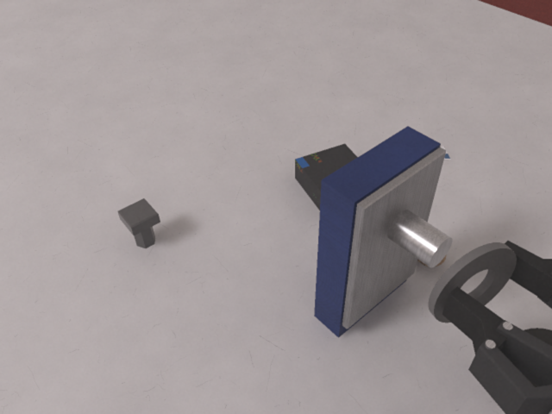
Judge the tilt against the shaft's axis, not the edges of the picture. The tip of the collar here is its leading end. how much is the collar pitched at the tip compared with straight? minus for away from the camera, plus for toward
-13°
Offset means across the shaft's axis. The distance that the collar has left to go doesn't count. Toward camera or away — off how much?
6.9 mm away from the camera.
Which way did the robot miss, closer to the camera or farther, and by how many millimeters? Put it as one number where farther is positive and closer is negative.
+6.9 mm
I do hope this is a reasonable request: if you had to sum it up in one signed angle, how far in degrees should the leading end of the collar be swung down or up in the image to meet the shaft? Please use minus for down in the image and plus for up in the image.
-10°
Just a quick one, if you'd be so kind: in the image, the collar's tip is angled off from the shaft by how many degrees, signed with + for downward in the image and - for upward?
-10°
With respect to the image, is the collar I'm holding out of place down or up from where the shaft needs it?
down
